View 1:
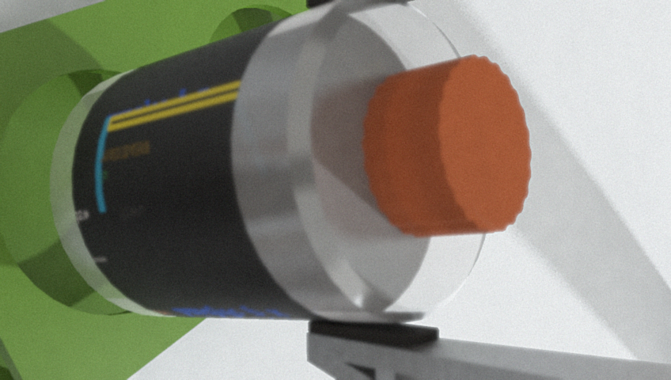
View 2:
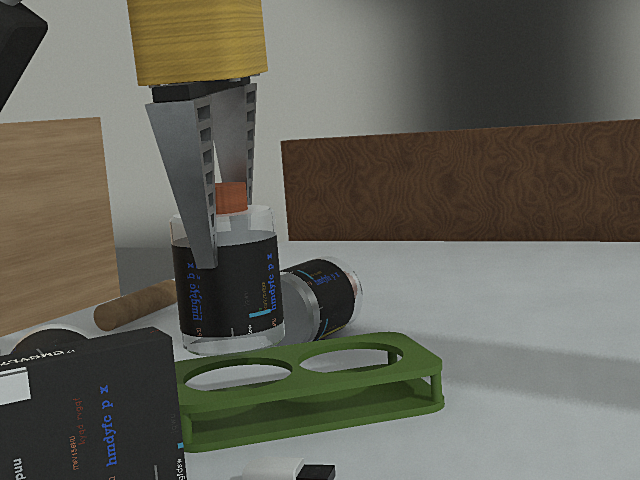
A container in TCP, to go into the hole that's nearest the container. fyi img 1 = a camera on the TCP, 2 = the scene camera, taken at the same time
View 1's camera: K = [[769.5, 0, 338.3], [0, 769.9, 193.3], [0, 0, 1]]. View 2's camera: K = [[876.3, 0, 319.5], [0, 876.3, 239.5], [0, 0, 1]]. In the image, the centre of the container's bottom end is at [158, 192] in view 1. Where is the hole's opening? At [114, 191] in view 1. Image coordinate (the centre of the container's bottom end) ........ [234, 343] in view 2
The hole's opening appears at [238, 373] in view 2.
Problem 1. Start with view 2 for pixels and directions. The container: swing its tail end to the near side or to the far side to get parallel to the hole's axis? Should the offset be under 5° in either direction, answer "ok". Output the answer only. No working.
ok
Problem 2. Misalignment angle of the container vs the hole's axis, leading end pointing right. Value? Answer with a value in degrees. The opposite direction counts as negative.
0.0
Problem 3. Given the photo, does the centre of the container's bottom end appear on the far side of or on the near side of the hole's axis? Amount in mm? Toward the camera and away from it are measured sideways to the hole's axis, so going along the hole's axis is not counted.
1.7 mm to the near side
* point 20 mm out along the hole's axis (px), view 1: [173, 181]
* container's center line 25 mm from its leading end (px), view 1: [245, 180]
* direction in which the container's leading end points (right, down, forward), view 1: [-0.75, 0.09, 0.66]
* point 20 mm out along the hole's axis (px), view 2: [234, 331]
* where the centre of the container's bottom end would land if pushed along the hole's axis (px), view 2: [237, 374]
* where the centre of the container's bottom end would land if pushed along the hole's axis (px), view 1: [115, 199]
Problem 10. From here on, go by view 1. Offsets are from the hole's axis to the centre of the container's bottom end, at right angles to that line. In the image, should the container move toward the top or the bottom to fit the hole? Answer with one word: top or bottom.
top
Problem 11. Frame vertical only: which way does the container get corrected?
Toward the top
